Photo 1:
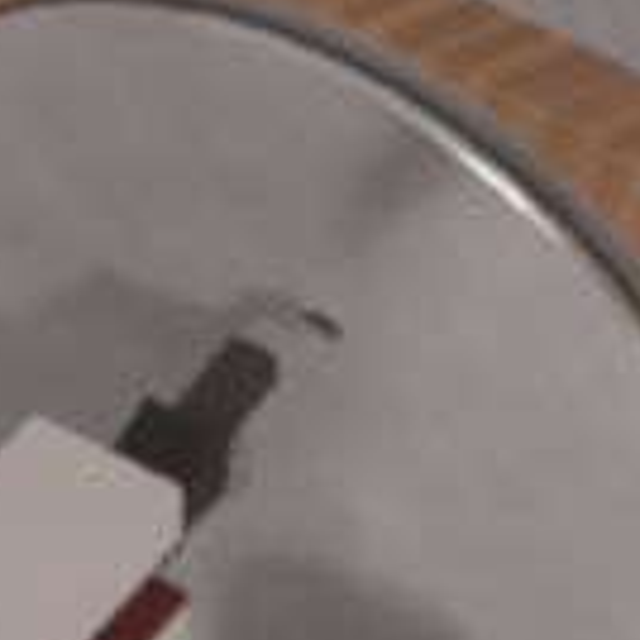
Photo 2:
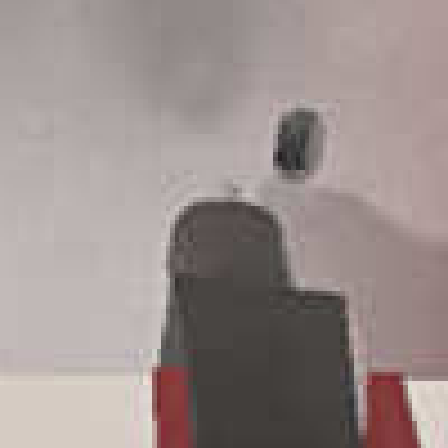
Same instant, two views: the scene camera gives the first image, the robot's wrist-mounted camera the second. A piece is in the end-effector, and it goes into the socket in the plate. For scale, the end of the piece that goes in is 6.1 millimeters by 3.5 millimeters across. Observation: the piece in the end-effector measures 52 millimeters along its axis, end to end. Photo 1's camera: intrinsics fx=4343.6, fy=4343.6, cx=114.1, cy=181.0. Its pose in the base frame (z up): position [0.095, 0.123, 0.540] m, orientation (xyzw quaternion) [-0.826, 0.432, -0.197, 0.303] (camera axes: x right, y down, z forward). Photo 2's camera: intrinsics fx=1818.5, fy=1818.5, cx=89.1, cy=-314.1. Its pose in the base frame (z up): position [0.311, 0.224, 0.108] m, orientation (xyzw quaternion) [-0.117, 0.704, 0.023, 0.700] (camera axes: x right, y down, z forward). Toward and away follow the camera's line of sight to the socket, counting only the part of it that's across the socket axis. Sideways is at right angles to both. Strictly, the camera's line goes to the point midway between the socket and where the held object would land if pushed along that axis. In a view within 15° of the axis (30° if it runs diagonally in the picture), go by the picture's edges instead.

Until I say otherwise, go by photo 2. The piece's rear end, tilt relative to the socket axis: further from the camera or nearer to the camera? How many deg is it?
0°
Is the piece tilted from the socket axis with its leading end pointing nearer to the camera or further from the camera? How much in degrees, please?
0°
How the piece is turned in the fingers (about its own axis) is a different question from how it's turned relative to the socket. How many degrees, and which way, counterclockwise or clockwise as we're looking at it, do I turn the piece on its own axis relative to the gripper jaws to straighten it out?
7 degrees counterclockwise
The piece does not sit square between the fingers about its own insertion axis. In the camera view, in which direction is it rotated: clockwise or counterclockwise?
Clockwise
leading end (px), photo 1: (275, 331)
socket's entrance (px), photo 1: (321, 325)
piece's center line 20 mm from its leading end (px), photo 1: (201, 425)
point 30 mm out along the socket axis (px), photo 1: (211, 464)
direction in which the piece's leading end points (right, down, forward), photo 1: [0.52, -0.61, 0.60]
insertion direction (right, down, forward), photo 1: [0.52, -0.61, 0.60]
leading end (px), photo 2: (219, 213)
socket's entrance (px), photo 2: (299, 145)
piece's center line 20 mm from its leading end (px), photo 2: (239, 346)
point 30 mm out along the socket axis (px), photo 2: (348, 328)
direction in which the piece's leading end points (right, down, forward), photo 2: [0.00, -0.17, 0.99]
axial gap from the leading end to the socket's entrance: 10.3 mm
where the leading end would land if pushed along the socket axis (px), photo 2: (210, 158)
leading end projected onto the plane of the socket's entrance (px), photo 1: (313, 284)
